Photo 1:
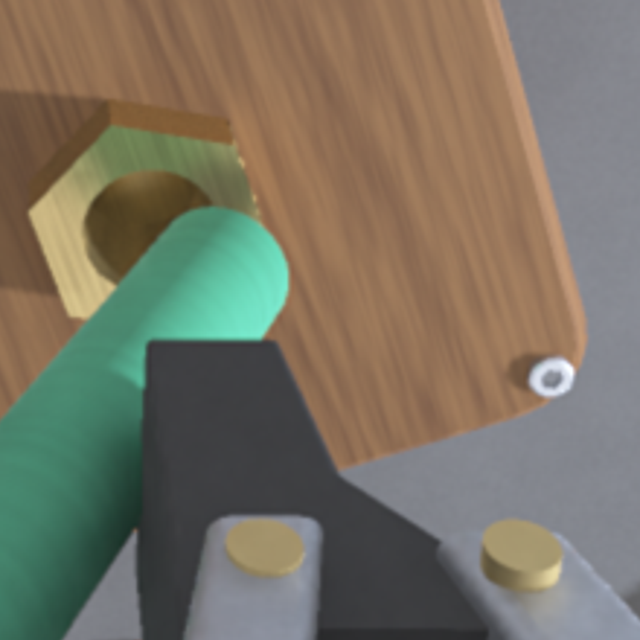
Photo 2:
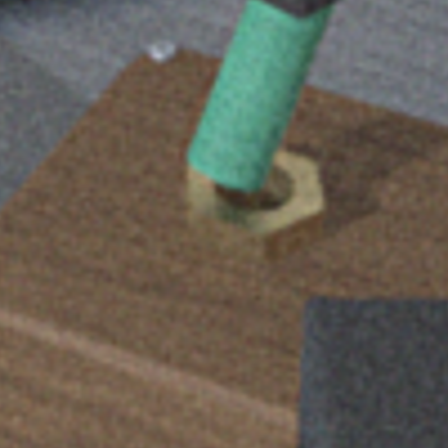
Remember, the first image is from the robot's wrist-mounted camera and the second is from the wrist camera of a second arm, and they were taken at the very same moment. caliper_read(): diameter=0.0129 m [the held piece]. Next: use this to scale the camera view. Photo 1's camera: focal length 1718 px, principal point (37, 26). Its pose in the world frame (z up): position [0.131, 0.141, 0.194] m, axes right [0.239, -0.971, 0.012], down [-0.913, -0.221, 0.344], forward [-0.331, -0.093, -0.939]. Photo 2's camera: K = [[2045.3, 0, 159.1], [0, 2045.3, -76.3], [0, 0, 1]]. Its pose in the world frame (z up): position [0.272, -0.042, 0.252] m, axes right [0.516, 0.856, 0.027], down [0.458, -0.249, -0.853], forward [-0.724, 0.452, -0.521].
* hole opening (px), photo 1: (150, 232)
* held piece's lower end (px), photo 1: (221, 270)
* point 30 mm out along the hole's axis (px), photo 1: (177, 401)
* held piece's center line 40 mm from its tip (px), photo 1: (53, 491)
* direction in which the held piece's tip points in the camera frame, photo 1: [0.40, -0.29, 0.87]
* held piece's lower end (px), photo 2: (225, 170)
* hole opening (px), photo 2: (255, 186)
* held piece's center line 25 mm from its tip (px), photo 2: (281, 28)
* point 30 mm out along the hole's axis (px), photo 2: (264, 33)
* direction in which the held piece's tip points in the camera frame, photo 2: [-0.34, 0.91, 0.24]
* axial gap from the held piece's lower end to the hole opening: 0.006 m
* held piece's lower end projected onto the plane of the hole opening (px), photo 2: (223, 200)
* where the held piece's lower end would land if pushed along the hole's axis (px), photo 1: (214, 240)
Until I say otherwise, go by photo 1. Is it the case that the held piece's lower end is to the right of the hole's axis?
yes
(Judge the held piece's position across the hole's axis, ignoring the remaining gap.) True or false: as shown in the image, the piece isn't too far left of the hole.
True
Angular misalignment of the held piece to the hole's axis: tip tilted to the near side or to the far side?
far side
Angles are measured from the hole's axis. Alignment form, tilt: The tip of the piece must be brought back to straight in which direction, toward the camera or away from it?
The tip must be brought back 7° toward the camera.
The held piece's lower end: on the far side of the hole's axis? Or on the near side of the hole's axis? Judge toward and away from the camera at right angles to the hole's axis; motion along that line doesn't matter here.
far side
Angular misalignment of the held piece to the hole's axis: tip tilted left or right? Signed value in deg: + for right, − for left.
24
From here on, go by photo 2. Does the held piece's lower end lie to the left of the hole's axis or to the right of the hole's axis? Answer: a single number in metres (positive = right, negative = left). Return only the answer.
-0.005
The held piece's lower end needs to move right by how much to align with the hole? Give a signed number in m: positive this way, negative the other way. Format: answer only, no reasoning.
0.005
